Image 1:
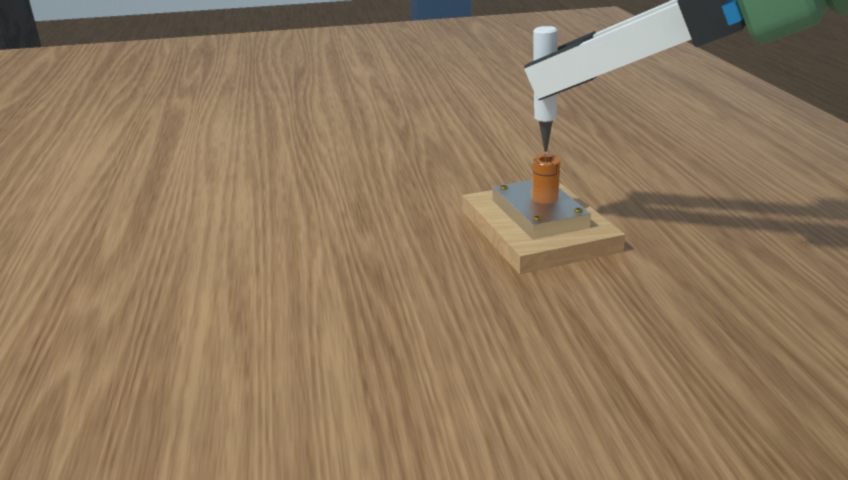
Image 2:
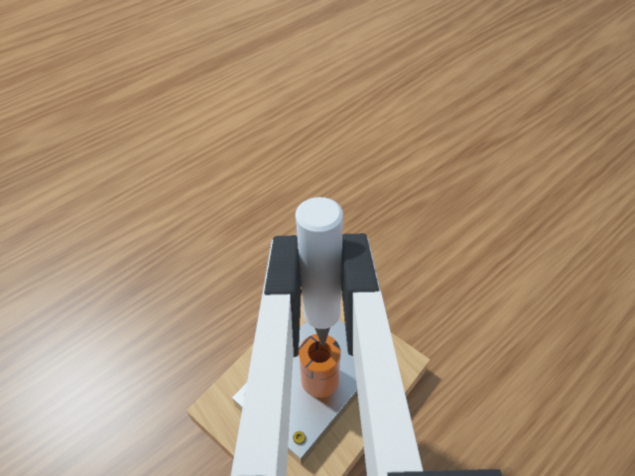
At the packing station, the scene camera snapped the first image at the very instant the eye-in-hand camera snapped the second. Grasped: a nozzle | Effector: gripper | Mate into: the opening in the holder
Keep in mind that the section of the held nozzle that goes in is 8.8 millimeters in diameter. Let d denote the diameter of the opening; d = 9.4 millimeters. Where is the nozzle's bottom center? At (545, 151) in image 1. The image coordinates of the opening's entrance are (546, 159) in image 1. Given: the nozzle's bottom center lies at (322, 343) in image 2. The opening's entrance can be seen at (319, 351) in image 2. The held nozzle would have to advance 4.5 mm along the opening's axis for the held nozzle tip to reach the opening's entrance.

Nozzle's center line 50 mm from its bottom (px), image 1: (545, 69)
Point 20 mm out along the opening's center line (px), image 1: (548, 127)
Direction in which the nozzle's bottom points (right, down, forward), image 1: [0.07, 0.88, 0.46]
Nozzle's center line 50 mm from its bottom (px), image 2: (320, 263)
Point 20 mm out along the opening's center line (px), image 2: (319, 326)
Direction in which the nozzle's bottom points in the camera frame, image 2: [0.02, 0.66, 0.75]
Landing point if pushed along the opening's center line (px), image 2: (322, 348)
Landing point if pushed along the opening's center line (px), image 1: (545, 158)
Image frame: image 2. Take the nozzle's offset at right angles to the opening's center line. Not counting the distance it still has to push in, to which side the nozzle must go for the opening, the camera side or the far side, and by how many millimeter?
To the camera side, 1.3 mm.
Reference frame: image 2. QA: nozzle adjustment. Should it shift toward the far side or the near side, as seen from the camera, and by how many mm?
Near side, 1.3 mm
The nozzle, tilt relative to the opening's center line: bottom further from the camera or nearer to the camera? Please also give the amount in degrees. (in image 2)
Nearer, 3°
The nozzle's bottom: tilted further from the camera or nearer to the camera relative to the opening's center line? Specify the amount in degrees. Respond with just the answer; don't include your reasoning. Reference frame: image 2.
Nearer, 3°
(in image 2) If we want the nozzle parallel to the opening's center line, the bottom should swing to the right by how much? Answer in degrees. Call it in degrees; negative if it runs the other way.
-1
